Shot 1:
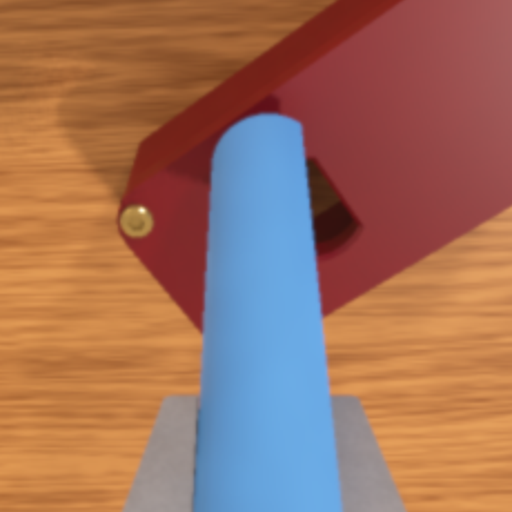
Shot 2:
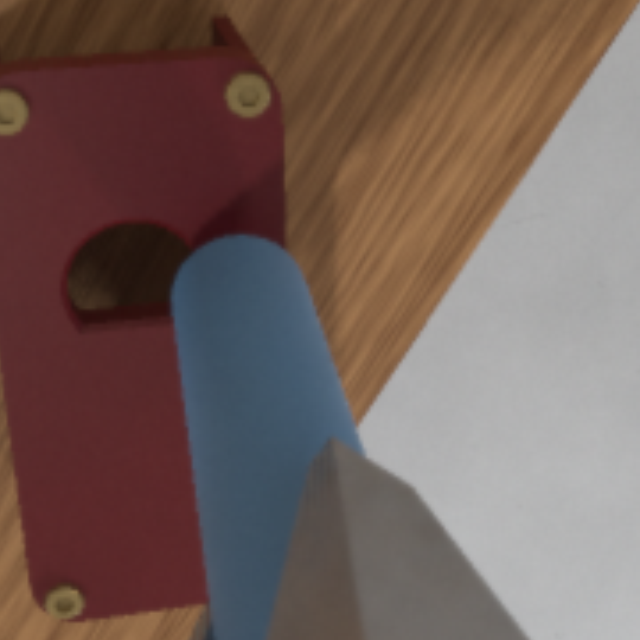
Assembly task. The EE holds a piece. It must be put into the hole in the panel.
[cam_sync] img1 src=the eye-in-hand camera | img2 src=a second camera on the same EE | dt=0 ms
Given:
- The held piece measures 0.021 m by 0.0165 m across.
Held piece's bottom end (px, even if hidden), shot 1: x=267, y=164
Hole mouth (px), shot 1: x=310, y=211
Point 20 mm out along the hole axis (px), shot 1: x=314, y=255
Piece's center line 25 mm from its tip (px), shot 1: x=270, y=229
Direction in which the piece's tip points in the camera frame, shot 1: [0.01, -0.62, 0.78]
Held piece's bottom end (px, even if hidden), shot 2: x=238, y=296
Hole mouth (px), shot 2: x=135, y=287
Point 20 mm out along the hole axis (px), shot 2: x=149, y=342
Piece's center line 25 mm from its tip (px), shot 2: x=255, y=365
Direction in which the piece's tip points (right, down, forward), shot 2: [-0.15, -0.45, 0.88]
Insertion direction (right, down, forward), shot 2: [-0.22, -0.46, 0.86]
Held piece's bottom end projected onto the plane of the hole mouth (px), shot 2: x=231, y=278
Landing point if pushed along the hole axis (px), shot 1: x=267, y=151

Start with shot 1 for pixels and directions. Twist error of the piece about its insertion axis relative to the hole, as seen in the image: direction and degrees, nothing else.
clockwise 35.6°

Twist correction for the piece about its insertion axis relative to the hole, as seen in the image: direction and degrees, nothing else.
counterclockwise 35.6°

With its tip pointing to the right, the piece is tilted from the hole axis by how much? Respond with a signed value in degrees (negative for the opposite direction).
-1.0

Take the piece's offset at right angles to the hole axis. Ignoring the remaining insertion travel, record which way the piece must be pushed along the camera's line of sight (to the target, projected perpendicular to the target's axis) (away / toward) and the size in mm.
Away, 13.0 mm

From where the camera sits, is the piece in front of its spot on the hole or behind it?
in front

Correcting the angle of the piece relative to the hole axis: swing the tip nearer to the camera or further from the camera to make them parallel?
Further
